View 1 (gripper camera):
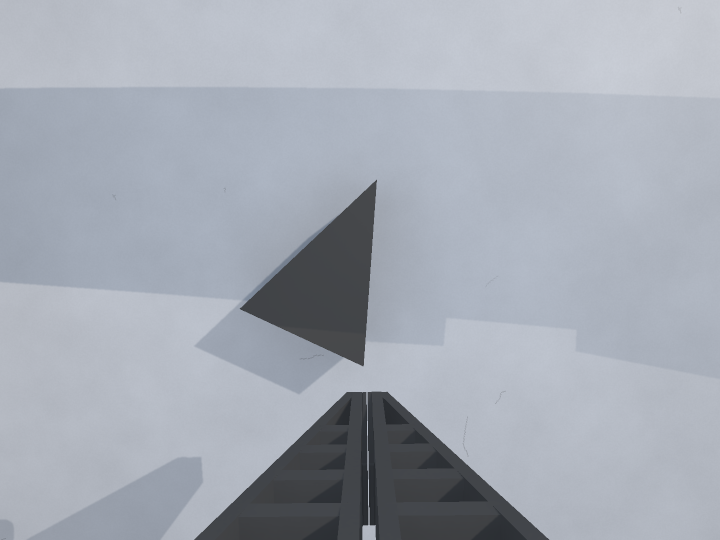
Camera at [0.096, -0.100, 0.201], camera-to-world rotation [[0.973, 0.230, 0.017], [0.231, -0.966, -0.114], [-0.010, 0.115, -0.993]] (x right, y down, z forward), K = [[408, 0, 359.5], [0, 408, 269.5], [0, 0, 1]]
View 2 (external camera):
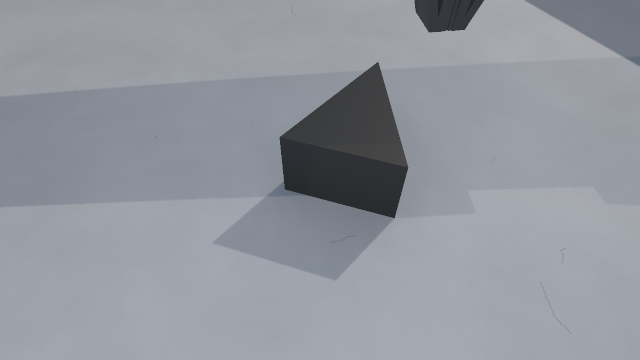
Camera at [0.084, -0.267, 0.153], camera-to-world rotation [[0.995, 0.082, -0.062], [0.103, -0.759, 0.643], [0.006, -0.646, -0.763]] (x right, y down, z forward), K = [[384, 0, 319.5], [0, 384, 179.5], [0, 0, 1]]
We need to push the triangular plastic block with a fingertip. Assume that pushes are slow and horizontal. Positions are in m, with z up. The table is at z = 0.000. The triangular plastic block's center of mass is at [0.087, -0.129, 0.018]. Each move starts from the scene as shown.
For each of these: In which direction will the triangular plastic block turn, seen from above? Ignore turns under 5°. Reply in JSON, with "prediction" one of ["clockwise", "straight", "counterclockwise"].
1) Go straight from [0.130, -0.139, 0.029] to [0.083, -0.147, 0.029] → {"prediction": "clockwise"}
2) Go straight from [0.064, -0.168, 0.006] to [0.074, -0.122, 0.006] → {"prediction": "clockwise"}
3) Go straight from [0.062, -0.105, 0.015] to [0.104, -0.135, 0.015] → {"prediction": "clockwise"}
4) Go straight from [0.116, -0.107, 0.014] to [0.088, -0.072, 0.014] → {"prediction": "counterclockwise"}
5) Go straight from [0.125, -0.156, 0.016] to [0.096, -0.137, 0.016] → {"prediction": "clockwise"}
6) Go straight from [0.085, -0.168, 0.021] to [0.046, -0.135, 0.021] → {"prediction": "clockwise"}
